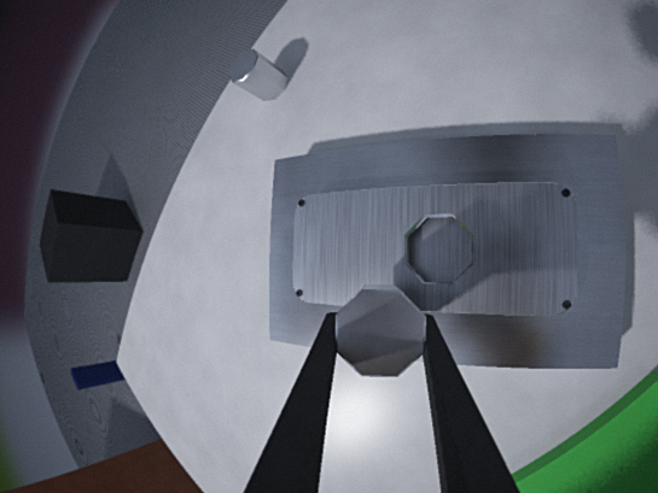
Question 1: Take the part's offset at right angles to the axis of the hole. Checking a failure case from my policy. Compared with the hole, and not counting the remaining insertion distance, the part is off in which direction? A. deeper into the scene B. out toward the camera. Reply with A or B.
A

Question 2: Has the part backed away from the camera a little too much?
Yes

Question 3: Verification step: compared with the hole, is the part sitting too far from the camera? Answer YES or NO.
YES

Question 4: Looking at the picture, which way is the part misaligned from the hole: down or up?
Down

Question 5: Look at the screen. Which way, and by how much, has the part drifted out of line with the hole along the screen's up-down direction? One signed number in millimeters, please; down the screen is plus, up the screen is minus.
+27.3 mm

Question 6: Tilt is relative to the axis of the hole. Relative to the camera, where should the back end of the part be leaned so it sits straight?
Away from the camera

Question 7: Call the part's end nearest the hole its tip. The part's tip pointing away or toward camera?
away

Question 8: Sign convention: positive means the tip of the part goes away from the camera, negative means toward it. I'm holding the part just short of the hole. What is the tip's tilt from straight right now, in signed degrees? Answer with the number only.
22
